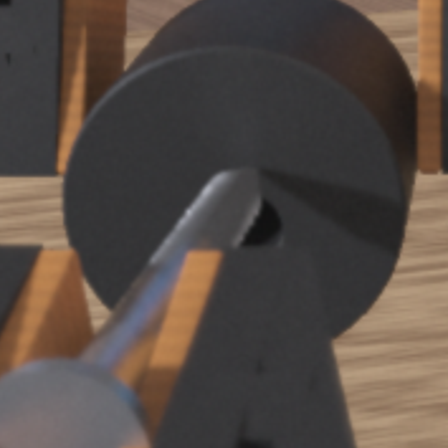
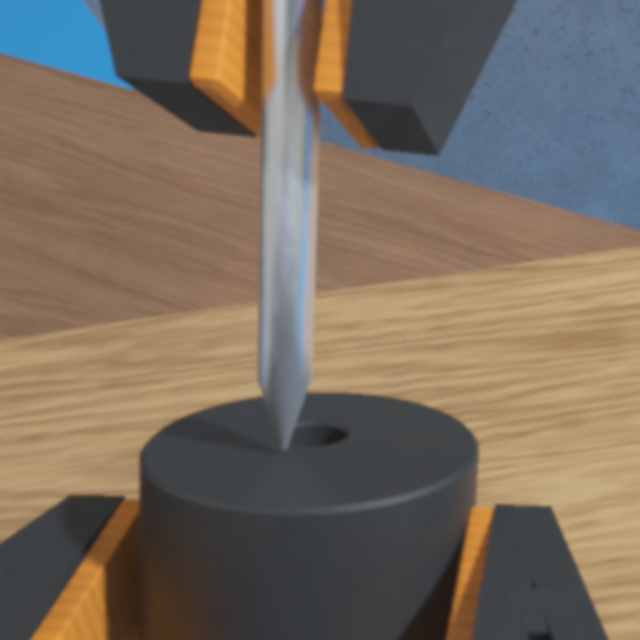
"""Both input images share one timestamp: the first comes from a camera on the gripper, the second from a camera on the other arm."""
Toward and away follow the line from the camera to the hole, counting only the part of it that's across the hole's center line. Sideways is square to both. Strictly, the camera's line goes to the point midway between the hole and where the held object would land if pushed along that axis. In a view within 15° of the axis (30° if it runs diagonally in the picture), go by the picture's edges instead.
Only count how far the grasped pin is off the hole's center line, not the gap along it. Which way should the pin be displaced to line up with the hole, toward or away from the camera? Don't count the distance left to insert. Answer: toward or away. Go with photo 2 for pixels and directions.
away
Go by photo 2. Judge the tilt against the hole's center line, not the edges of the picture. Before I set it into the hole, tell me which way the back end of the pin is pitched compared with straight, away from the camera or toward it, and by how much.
Toward the camera by 5°
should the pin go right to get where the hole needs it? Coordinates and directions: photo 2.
yes
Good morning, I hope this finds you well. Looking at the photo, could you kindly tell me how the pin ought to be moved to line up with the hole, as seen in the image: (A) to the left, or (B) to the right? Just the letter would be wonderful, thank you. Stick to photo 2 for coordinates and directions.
B
